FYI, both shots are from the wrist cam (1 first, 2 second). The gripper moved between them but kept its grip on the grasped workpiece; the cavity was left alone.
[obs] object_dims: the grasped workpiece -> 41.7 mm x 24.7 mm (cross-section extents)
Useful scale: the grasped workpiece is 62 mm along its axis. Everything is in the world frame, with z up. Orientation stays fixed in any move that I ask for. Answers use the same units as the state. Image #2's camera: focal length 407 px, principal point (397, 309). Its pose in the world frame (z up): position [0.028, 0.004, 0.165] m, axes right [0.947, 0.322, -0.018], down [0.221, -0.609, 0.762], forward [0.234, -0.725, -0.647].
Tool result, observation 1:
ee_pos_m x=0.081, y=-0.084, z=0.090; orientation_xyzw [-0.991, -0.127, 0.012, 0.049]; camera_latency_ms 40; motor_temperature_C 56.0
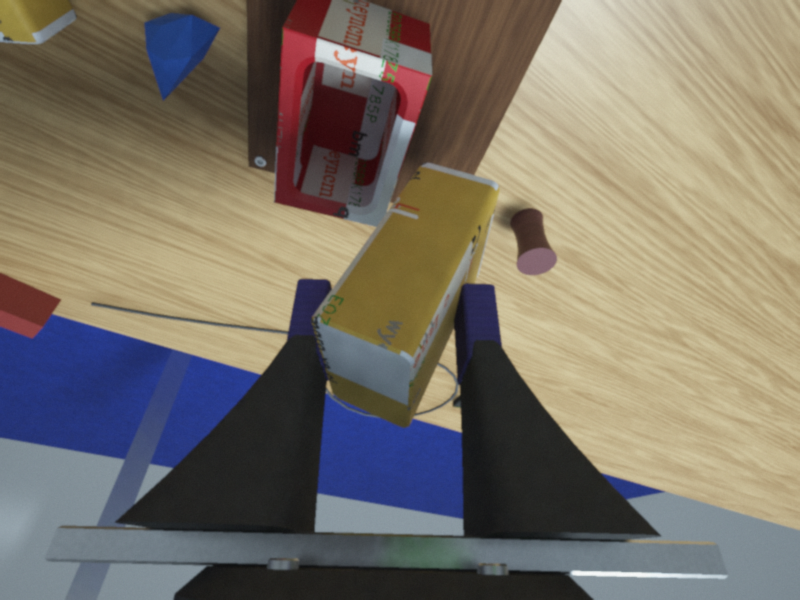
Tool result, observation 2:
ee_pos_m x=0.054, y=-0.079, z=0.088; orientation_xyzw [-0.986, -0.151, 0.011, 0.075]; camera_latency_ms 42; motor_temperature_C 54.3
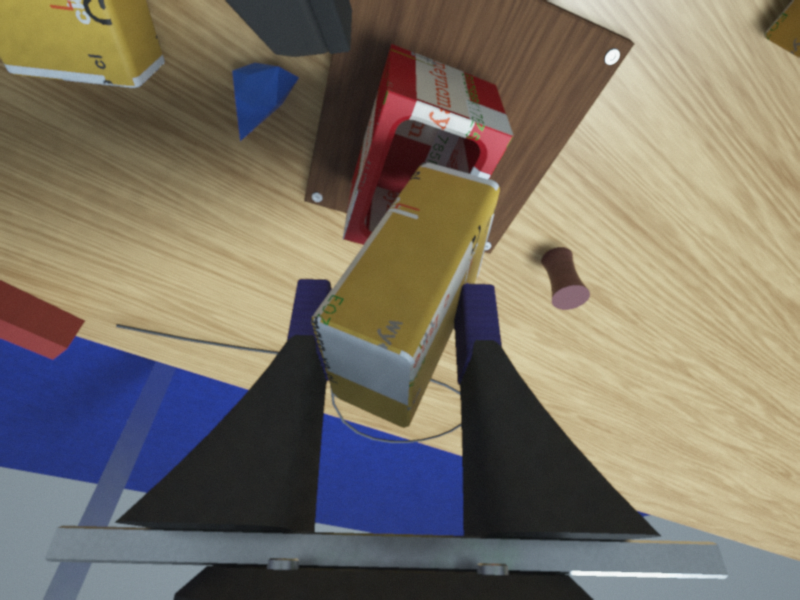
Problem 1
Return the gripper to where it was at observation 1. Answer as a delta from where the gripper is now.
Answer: x=0.027, y=-0.005, z=0.002
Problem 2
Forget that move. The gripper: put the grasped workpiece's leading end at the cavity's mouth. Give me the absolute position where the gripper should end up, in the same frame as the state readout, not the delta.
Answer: x=0.043, y=-0.080, z=0.075
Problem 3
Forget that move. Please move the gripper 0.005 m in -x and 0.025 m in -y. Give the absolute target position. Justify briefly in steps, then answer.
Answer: Now at x=0.054, y=-0.079, z=0.088
Move by x=-0.005, y=-0.025, z=0.000
x: 0.054 - 0.005 = 0.049
y: -0.079 - 0.025 = -0.104
z: 0.088 + 0.000 = 0.088
Answer: x=0.049, y=-0.104, z=0.088
